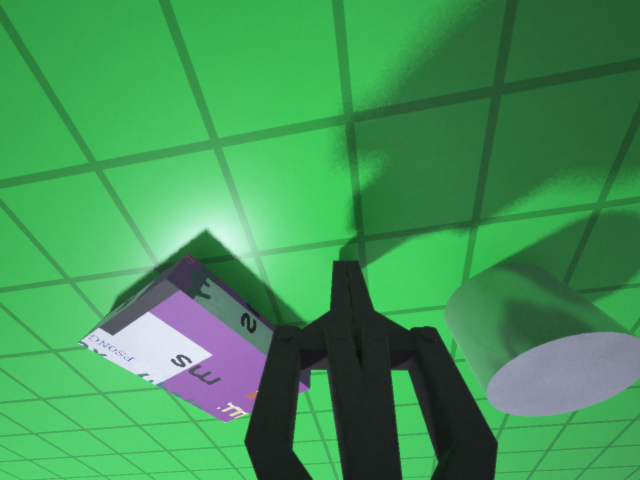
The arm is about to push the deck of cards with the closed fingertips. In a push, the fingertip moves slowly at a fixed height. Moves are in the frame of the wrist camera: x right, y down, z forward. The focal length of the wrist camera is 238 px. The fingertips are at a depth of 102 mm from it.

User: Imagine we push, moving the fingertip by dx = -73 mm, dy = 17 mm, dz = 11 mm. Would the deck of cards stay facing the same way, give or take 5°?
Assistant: No.

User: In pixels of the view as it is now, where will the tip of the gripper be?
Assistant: [189, 304]
